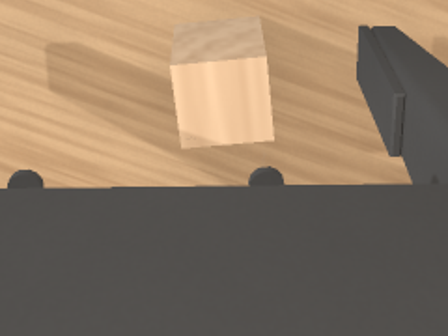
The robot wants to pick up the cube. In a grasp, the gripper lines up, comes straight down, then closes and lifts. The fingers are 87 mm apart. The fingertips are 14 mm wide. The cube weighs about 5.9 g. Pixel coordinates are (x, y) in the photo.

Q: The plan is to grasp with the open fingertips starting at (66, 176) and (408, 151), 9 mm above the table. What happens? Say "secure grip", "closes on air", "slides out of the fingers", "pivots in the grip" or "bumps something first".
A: closes on air
